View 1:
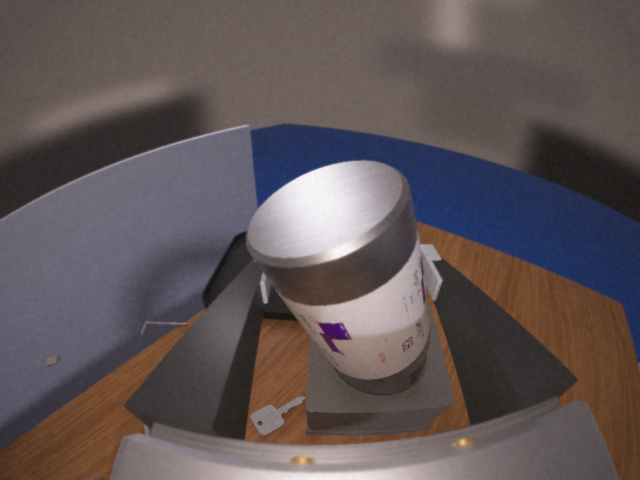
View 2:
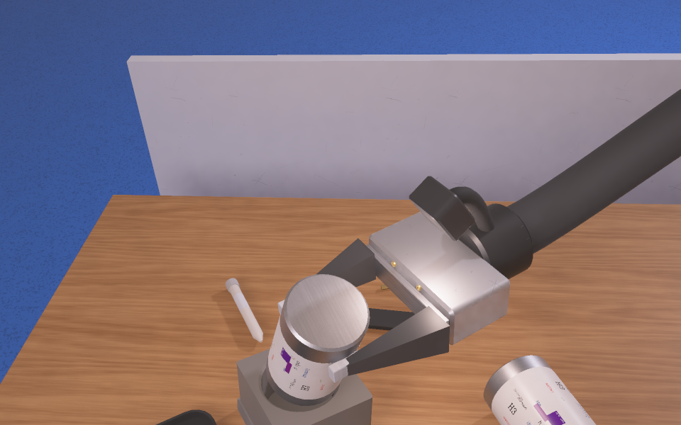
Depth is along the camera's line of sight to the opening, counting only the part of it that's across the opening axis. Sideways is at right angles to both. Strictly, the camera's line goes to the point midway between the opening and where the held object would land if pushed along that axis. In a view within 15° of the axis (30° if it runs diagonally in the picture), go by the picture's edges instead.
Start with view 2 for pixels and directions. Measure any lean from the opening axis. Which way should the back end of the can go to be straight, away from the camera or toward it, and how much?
Away from the camera, 18 degrees.
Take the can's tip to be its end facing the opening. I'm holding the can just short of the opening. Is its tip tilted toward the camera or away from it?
Away from the camera.
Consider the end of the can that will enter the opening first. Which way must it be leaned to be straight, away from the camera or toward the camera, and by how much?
Toward the camera, 18°
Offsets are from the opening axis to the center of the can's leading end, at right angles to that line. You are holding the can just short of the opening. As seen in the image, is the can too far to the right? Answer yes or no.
Yes
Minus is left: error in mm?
4 mm
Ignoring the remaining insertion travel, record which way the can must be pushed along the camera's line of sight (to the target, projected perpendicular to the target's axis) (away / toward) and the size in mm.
Away, 2 mm
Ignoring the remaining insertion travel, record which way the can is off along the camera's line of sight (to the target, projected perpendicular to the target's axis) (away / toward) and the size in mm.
Toward, 2 mm
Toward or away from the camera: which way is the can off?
Toward the camera
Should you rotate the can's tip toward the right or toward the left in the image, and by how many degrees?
Toward the right, 10°
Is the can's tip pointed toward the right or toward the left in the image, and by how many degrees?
Toward the left, 10°
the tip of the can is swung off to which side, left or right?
left
